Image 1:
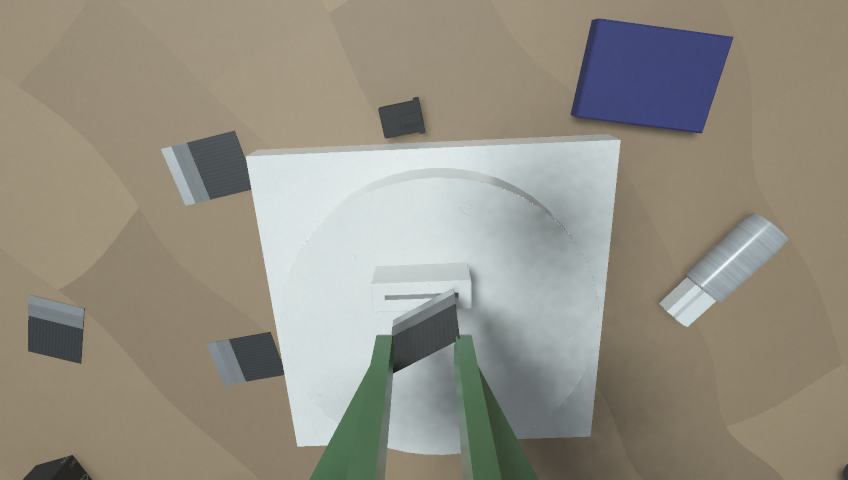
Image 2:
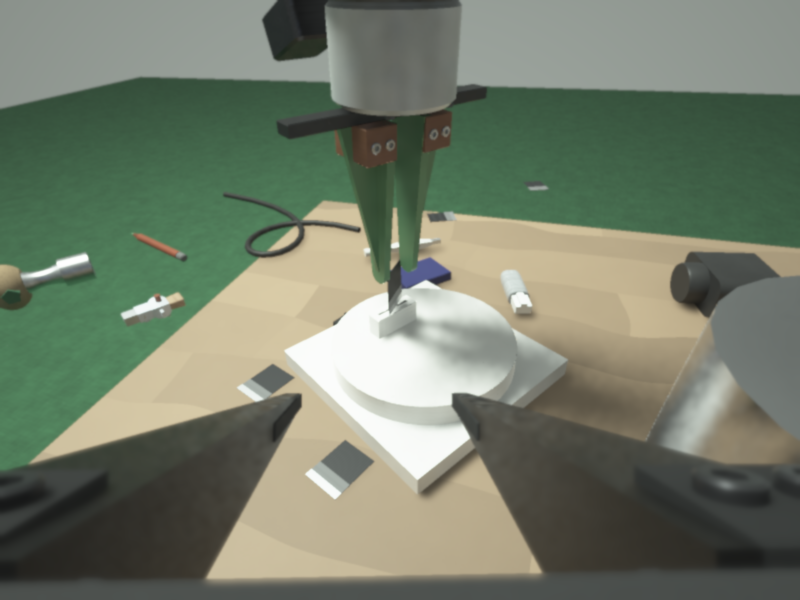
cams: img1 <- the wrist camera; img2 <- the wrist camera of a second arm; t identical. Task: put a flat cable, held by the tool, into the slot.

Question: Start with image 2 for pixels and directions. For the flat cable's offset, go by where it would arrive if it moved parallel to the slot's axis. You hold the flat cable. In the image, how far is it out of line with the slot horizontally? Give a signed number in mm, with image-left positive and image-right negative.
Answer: -1.5 mm

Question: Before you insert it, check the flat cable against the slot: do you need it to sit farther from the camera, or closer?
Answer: Farther

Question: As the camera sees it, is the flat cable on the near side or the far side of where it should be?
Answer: the near side

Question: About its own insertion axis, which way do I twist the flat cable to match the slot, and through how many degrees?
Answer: Clockwise, through 29 degrees.

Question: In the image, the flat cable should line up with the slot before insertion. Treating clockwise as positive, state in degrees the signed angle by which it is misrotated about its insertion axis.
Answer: -29°

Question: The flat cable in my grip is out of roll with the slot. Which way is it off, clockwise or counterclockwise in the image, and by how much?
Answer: Counterclockwise, by 29°.

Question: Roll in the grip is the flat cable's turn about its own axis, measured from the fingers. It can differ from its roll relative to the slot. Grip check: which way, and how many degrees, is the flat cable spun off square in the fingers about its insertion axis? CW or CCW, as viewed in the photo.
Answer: CCW 31°
